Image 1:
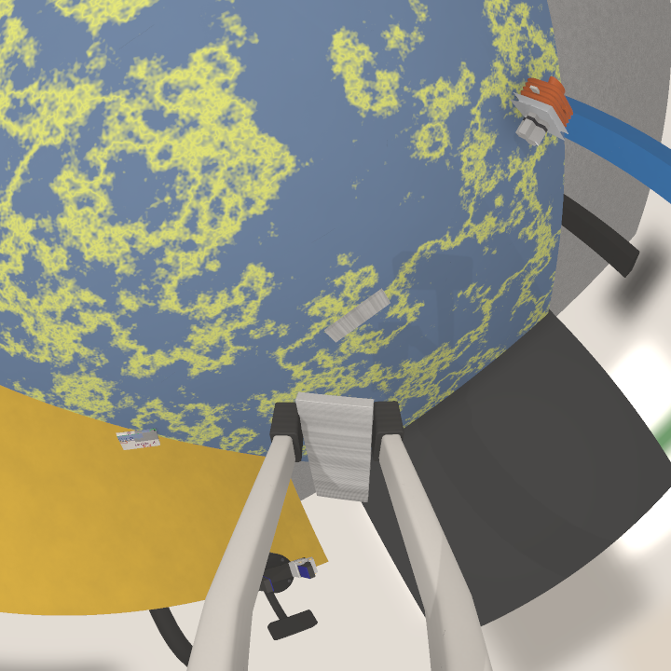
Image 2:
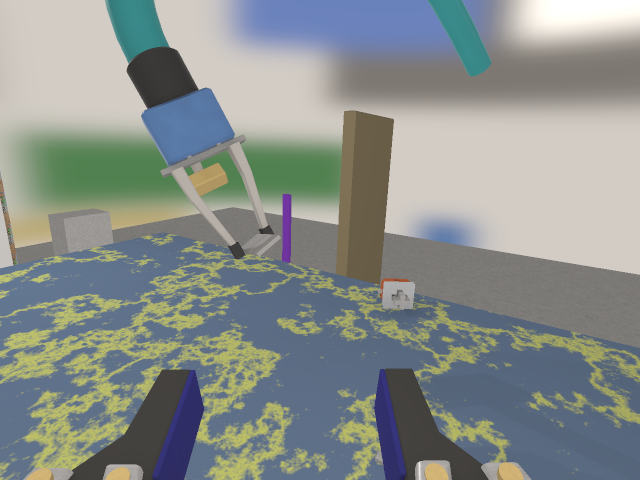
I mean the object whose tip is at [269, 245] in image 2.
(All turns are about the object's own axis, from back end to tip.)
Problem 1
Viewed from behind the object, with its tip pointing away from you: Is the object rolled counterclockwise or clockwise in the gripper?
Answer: clockwise

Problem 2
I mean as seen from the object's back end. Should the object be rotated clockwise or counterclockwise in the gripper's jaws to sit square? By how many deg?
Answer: counterclockwise, 11°
